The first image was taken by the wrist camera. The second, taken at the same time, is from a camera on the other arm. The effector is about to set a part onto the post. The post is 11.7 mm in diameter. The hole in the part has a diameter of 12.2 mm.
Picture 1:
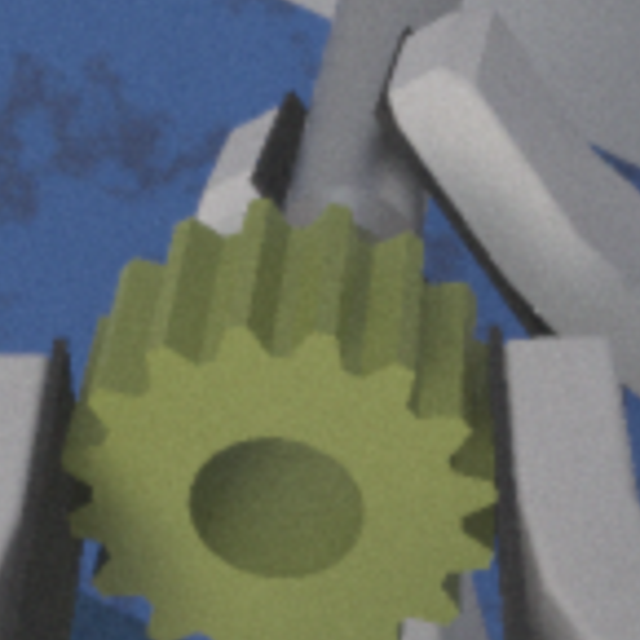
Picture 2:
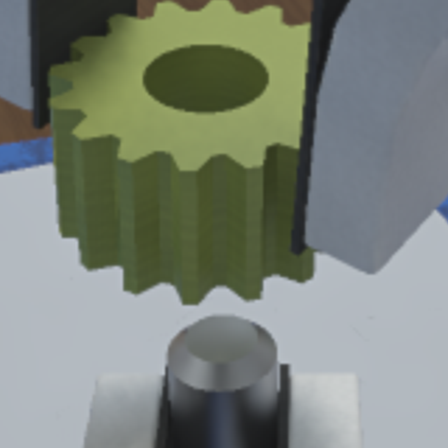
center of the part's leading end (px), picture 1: (295, 371)
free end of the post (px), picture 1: (344, 262)
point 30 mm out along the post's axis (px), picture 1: (290, 512)
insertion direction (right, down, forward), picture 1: [0.16, -0.40, 0.91]
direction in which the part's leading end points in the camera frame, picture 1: [0.10, -0.40, 0.91]
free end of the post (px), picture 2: (221, 338)
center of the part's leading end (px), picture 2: (207, 204)
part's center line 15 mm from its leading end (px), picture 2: (205, 80)
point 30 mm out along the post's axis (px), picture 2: (206, 94)
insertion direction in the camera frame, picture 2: [0.05, 0.88, 0.47]
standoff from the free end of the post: 15.8 mm
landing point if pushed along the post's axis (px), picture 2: (214, 326)
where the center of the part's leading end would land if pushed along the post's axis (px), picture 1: (323, 250)
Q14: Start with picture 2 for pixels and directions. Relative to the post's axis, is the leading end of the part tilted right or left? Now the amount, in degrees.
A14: left, 2°
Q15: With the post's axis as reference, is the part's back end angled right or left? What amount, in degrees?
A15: right, 2°
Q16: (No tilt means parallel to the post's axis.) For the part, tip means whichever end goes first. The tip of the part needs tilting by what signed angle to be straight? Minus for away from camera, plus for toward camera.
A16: +2°
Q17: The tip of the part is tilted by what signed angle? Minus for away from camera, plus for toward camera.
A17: -2°
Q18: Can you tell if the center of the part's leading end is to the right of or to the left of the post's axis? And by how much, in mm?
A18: left, 0.6 mm
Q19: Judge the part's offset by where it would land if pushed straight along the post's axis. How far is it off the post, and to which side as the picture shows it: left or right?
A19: 0.6 mm to the left
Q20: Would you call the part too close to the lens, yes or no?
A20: No
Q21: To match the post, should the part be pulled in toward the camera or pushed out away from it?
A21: Pulled in
